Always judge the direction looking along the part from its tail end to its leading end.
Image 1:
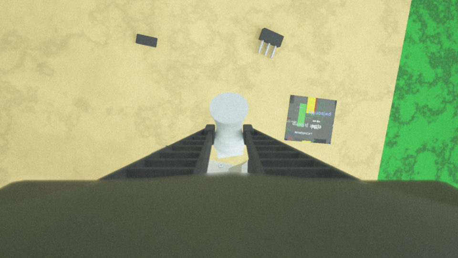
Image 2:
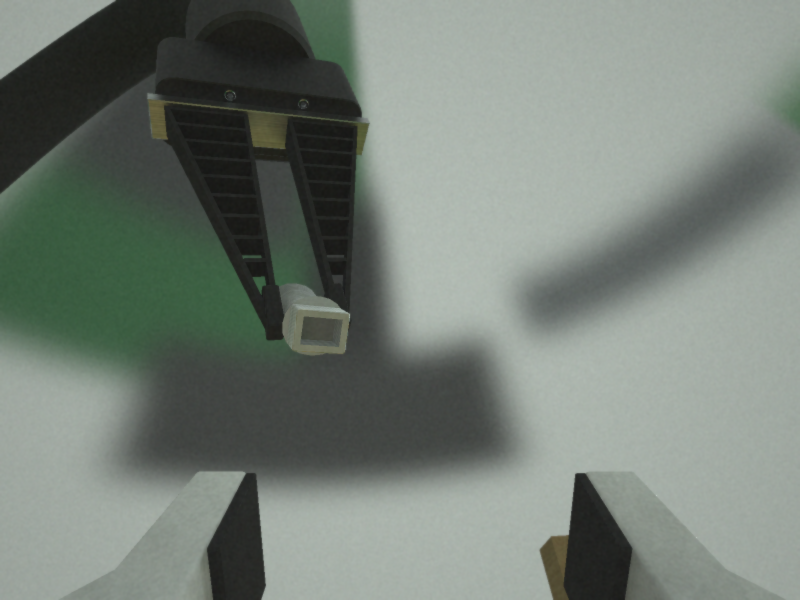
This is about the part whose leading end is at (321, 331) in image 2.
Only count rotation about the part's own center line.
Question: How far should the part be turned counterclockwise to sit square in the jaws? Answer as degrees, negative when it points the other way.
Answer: -8

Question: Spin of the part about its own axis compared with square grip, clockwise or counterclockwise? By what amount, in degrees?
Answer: counterclockwise, 8°
